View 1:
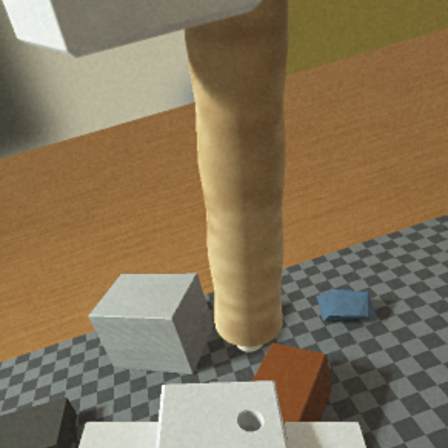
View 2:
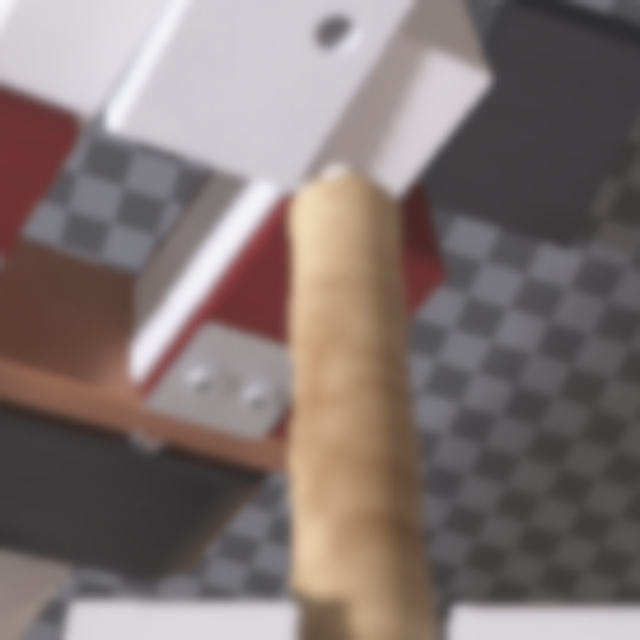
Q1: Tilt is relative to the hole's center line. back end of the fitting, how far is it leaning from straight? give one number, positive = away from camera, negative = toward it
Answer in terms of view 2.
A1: +3°
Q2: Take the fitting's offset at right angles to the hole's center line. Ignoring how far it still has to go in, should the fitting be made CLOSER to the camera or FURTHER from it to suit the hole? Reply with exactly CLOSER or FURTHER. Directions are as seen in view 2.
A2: CLOSER
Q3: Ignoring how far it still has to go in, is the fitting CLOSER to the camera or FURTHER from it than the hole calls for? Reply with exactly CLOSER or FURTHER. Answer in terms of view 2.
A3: FURTHER
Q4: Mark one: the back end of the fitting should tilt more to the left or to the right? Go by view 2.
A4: right
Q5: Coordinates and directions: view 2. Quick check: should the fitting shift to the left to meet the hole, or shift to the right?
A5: It should shift to the right.
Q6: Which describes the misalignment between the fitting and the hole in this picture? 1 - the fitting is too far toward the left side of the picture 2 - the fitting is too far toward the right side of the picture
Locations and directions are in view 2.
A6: 1
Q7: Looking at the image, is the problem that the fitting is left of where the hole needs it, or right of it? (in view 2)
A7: It's left of it.
